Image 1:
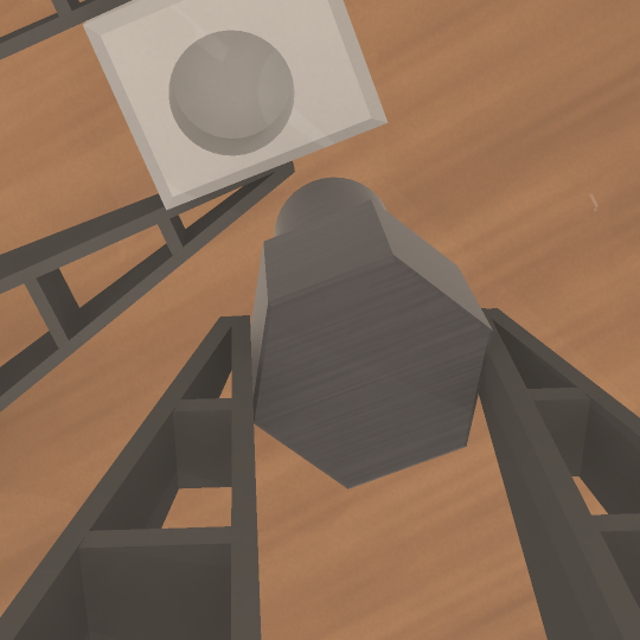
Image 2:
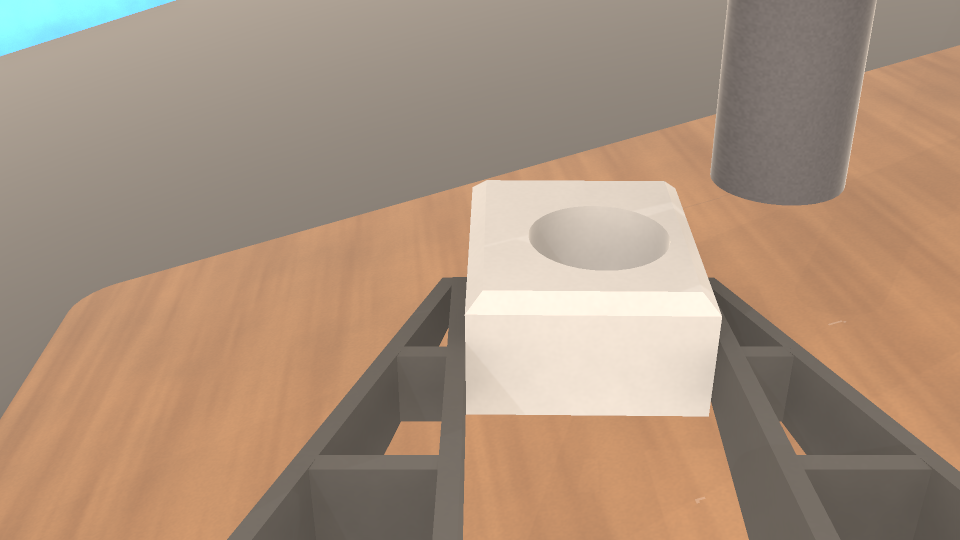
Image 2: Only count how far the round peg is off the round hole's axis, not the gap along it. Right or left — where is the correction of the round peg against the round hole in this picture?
Left

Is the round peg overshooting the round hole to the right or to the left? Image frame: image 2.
right

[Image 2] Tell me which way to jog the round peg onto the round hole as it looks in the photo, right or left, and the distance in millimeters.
Left, 24.3 millimeters

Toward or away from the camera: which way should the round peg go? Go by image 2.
Toward the camera

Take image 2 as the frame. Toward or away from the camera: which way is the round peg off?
Away from the camera

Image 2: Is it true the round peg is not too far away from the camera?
No
